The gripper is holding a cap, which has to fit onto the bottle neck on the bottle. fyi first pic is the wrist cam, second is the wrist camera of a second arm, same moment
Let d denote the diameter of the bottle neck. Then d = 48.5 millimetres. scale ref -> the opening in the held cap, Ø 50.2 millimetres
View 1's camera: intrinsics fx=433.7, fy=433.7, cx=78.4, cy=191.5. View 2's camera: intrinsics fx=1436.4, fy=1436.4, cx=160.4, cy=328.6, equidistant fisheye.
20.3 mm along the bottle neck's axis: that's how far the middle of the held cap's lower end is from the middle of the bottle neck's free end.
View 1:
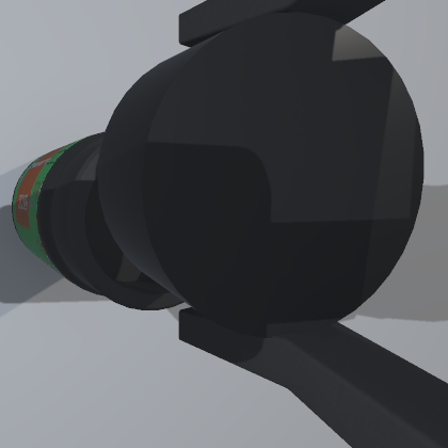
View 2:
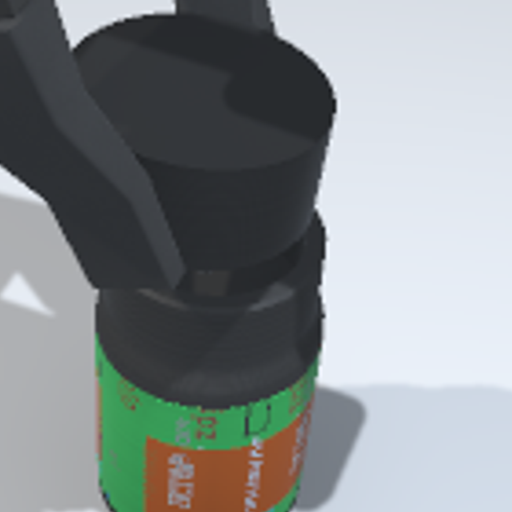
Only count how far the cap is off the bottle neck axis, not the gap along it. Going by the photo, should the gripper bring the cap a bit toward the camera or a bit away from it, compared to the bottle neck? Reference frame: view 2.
A bit away from the camera, 9.0 mm.
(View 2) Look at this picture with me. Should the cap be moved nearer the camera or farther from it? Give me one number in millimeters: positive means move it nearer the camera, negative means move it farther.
-9.0 mm
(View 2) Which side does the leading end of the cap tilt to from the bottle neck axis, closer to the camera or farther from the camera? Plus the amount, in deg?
closer, 3°
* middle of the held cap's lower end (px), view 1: (214, 173)
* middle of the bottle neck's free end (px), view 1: (157, 218)
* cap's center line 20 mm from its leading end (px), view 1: (275, 178)
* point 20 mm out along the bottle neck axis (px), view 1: (200, 223)
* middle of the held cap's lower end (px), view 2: (185, 185)
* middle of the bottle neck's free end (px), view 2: (215, 230)
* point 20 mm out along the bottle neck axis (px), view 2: (220, 159)
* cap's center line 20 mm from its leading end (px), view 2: (197, 104)
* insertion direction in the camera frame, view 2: [-0.02, 0.68, 0.73]
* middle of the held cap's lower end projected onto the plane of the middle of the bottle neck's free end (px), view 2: (182, 257)
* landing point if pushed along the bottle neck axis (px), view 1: (169, 176)
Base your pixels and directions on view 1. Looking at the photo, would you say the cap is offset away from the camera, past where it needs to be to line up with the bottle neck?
Yes
